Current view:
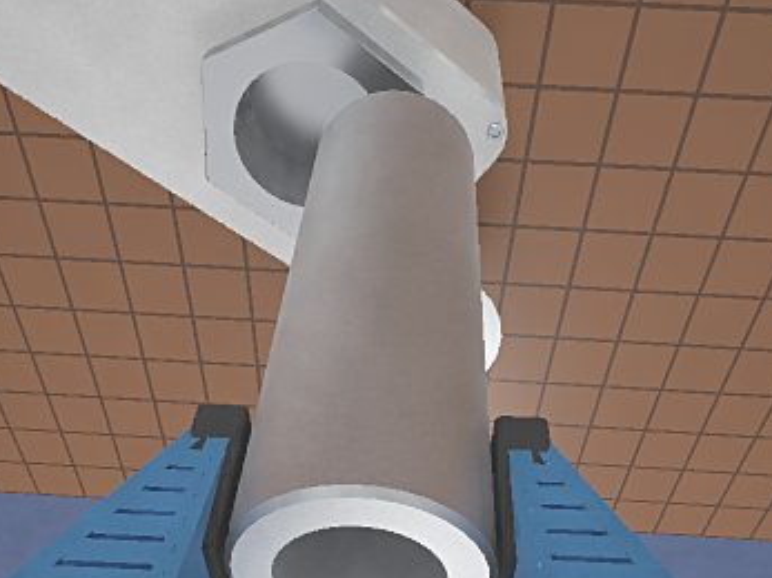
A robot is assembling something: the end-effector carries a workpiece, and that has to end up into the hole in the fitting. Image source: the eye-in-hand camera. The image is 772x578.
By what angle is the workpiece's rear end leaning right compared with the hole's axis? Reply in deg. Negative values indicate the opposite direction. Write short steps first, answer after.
Tip at [394, 170]
50 mm back along its center line: [383, 306]
If it were straight, that would be at [383, 306]
The difference has a component of 0.0 px left
At about 5.6 px/mm, that's 0.0 / 5.6 = 0.0 mm
Its rear end leans asin(0.0 / 50) = 0° that way
So: 0
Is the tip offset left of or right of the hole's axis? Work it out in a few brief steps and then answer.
Tip at [394, 170], hole at [309, 139]
Gap along the axis ≈ 17.4 mm
Pushed straight in, it lands at [398, 134]
Its miss has a component of 86.5 px right
Scale that way ≈ 4.2 px/mm
Offset = 86.5 / 4.2 = 20.6 mm
So: right
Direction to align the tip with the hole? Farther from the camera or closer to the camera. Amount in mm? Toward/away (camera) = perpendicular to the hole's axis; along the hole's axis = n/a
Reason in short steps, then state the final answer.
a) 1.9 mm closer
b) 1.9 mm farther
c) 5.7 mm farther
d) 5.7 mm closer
Tip at [394, 170], hole at [309, 139]
Gap along the axis ≈ 17.4 mm
Pushed straight in, it lands at [398, 134]
Its miss has a component of 23.1 px closer to the camera
Scale that way ≈ 4.02 px/mm
Offset = 23.1 / 4.02 = 5.7 mm
So: c
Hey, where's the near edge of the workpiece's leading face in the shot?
[412, 92]
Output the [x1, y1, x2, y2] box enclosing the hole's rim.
[234, 60, 385, 208]
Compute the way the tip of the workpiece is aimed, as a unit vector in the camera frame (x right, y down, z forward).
[0.06, -0.72, 0.69]
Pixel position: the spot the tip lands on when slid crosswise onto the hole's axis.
[300, 175]
